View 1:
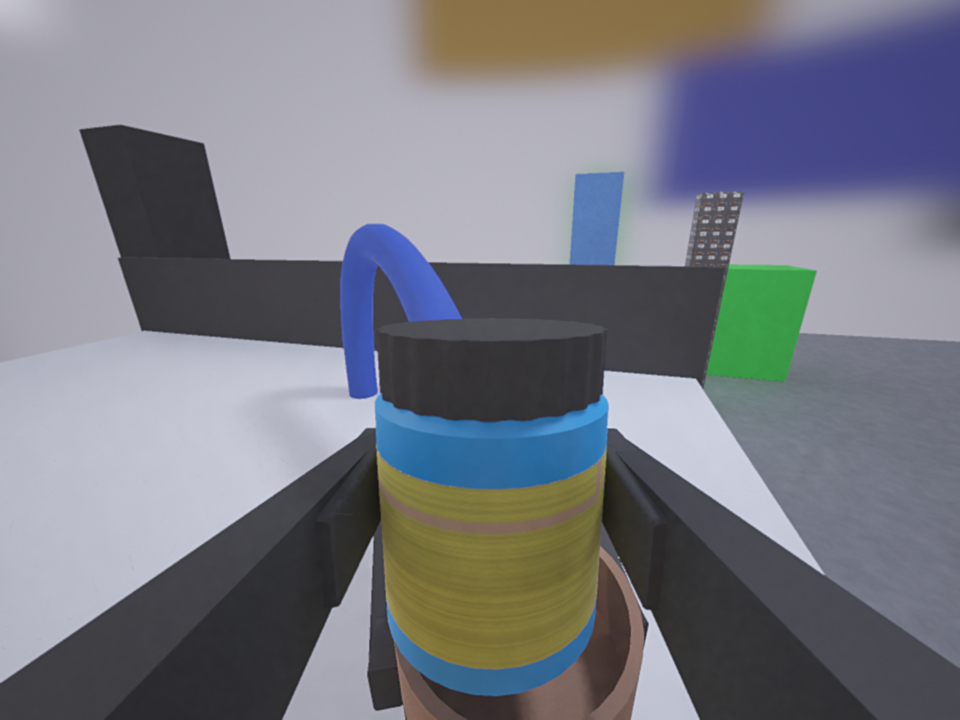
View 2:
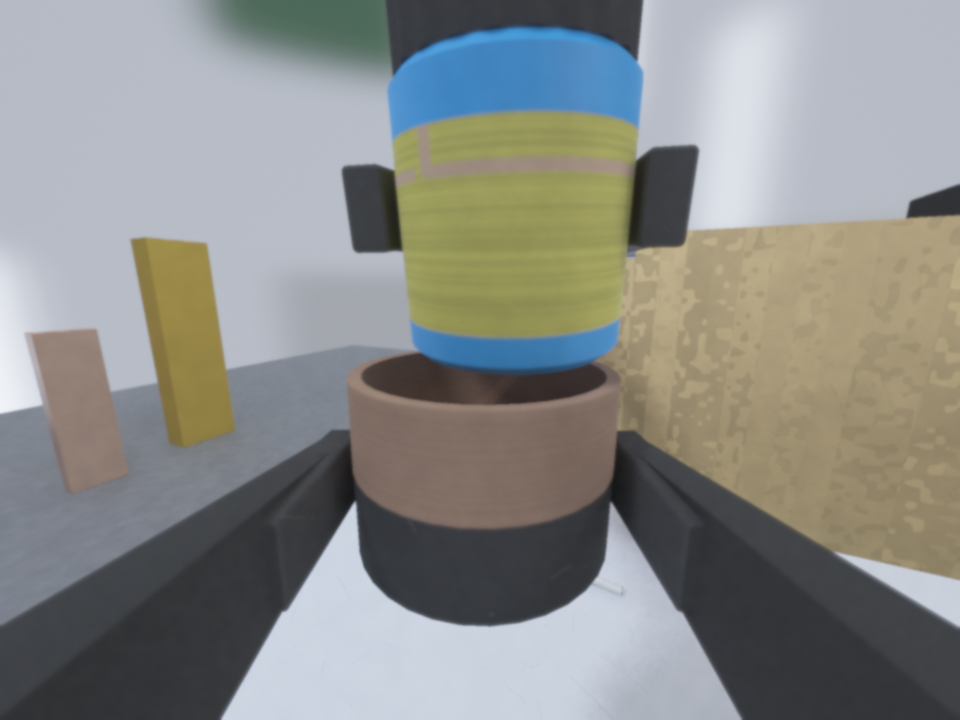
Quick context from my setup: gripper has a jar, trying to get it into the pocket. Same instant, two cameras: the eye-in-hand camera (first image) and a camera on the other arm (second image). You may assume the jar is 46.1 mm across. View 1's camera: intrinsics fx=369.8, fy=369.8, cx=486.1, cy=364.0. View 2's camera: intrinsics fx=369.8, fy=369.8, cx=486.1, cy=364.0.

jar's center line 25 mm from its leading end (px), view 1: (490, 497)
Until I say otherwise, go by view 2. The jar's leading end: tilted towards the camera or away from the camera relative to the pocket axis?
away
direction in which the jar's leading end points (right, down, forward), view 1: [0.00, 0.98, 0.20]
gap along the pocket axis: 6 mm
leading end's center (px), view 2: (513, 341)
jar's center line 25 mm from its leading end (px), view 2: (512, 227)
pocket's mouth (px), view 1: (515, 596)
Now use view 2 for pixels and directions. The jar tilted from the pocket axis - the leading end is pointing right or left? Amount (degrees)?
2 deg right
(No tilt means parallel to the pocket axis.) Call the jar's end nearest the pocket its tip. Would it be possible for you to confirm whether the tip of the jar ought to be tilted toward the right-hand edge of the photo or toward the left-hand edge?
It ought to be tilted toward the left-hand edge.
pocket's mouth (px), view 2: (484, 368)
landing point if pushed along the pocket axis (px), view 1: (491, 613)
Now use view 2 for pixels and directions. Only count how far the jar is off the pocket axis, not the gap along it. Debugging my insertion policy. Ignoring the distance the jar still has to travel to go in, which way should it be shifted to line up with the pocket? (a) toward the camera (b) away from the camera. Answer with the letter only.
a
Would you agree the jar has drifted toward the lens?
No
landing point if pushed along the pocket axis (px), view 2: (512, 365)
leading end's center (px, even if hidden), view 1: (490, 595)
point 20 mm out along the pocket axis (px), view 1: (516, 532)
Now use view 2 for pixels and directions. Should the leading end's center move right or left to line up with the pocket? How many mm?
7 mm left
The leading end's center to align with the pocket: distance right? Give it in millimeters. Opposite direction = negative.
-7
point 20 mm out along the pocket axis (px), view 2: (484, 278)
